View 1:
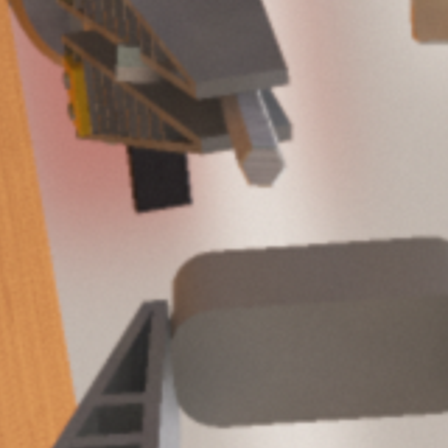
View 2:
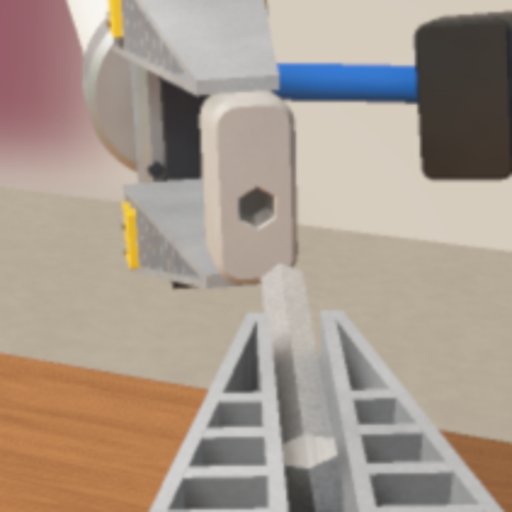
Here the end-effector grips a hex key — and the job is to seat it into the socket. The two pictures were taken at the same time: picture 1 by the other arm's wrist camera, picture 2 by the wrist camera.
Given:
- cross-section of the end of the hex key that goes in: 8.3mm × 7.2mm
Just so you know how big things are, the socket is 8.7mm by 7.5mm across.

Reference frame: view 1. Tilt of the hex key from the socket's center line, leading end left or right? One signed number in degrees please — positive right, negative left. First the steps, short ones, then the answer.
Leading end at [263, 167]
30 mm back along its center line: [246, 116]
If it were straight, that would be at [256, 93]
The difference has a component of 12.1 px left
At about 5.44 px/mm, that's 12.1 / 5.44 = 2.2 mm
Its back end leans asin(2.2 / 30) = 4° that way, so its leading end points right
Final answer: 4
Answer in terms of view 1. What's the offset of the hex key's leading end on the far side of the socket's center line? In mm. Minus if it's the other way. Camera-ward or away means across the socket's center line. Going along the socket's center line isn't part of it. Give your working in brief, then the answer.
View 1: leading end at [263, 167], socket at [298, 296]
View 2: leading end at [283, 284], socket at [257, 208]
Let g be the gap along the axis, d the offset away from view 1's camera, and s the offset to the right in view 1
s ≈ -3.1 mm
In view 1 it looks 21.8 mm out along the axis: 0.53 g - 0.85 d - 0.01 s = 21.8
In view 2 it looks -4.3 mm across the axis (right is positive): -0.8 d + 0.59 s = -4.3
Solving: g = 46.0 mm, d = 3.1 mm
Final answer: 3.1
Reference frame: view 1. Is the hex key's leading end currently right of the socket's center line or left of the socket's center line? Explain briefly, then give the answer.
Leading end at [263, 167], socket at [298, 296]
Gap along the axis ≈ 46.1 mm
Pushed straight in, it lands at [277, 317]
Its miss has a component of 22.9 px left
Scale that way ≈ 7.36 px/mm
Offset = 22.9 / 7.36 = 3.1 mm
Final answer: Left
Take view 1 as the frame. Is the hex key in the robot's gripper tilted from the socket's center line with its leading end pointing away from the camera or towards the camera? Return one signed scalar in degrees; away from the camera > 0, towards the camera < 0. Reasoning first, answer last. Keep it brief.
Leading end at [263, 167]
30 mm back along its center line: [246, 116]
If it were straight, that would be at [256, 93]
The difference has a component of 20.2 px away from the camera
At about 5.05 px/mm, that's 20.2 / 5.05 = 4.0 mm
Its back end leans asin(4.0 / 30) = 8° that way, so its leading end points towards the camera
Final answer: -8
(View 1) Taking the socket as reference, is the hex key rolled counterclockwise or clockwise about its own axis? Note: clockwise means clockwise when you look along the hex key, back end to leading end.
Counterclockwise
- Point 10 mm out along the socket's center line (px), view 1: [293, 259]
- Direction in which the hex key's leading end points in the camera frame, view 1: [0.08, 0.44, -0.90]
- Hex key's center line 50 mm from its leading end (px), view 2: [301, 415]
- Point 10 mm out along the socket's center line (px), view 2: [265, 219]
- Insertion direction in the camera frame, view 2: [-0.12, -0.33, 0.94]
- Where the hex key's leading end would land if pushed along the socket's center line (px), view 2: [242, 222]
